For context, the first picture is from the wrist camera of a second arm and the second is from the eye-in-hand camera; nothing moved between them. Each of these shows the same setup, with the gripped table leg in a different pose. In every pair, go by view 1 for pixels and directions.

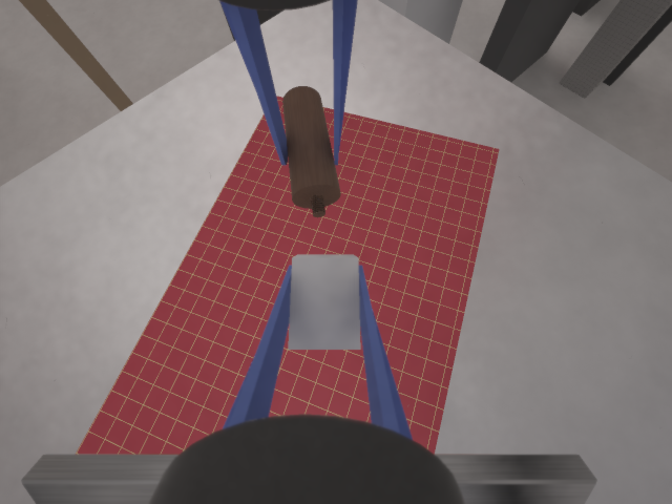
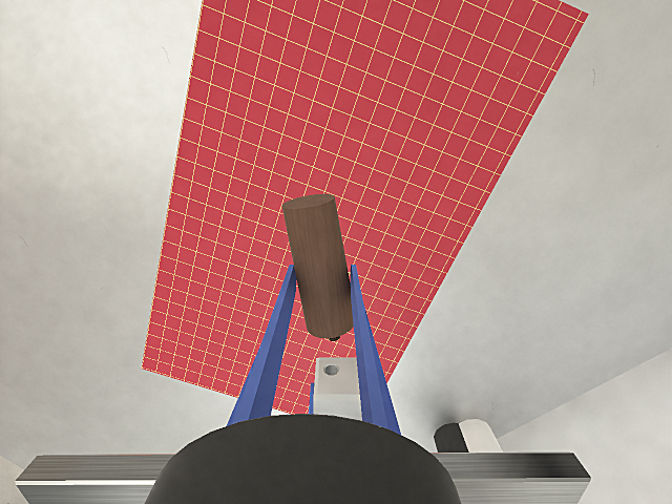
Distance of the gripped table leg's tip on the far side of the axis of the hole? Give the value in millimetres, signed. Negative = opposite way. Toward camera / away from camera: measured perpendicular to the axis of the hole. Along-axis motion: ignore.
-4

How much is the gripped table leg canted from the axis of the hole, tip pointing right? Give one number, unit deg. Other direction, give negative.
9
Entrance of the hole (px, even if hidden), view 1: (315, 263)
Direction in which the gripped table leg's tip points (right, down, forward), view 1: [0.15, 0.94, -0.29]
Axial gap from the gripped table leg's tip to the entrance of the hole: 29 mm

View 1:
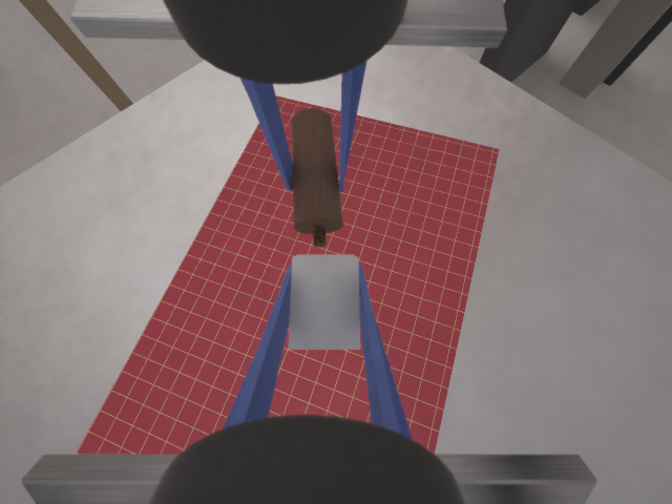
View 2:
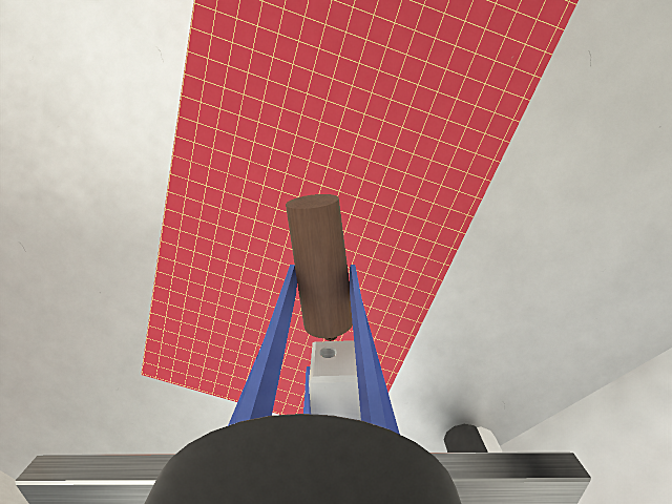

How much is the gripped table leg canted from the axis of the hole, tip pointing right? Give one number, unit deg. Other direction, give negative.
4
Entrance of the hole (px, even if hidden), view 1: (315, 263)
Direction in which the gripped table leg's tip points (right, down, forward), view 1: [0.08, 0.97, -0.25]
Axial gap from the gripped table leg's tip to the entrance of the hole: 11 mm

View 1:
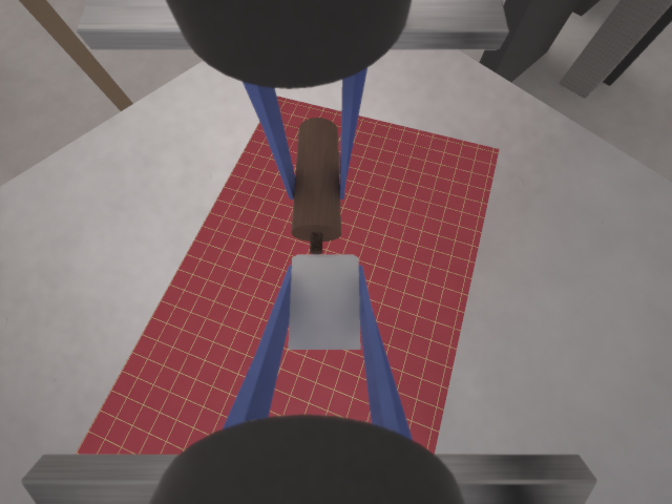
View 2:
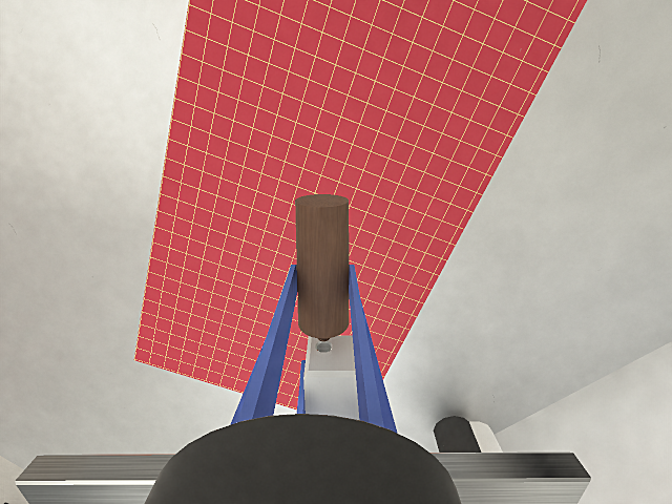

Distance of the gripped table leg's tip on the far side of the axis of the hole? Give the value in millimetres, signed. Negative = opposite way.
0

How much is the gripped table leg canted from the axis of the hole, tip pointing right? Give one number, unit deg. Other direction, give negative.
0
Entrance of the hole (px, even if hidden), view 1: (315, 263)
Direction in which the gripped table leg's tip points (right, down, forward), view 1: [0.00, 0.96, -0.29]
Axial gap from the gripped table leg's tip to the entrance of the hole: 7 mm

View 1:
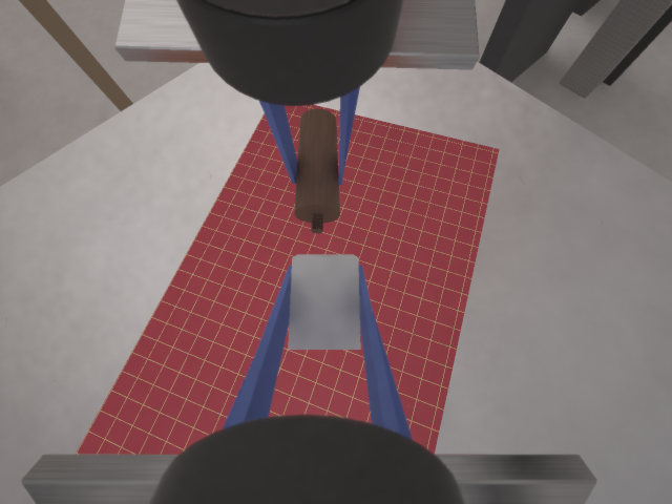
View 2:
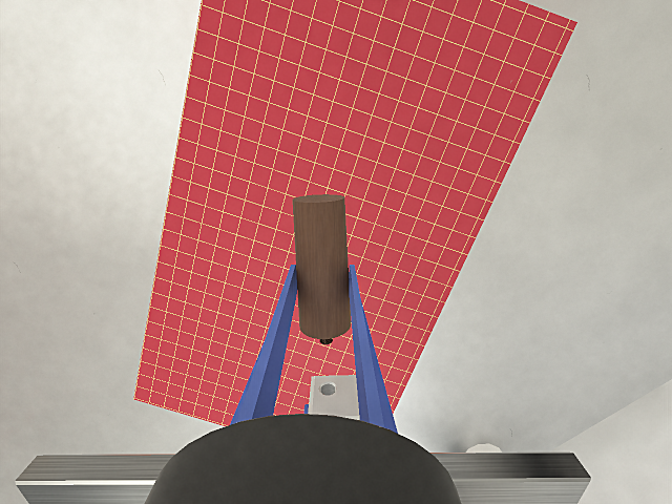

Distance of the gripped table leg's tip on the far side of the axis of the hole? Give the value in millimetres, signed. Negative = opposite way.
11

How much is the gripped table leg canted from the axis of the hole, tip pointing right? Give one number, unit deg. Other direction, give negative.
0
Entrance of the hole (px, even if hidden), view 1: (315, 263)
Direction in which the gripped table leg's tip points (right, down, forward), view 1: [0.01, 0.96, -0.29]
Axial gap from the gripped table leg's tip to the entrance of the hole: 24 mm
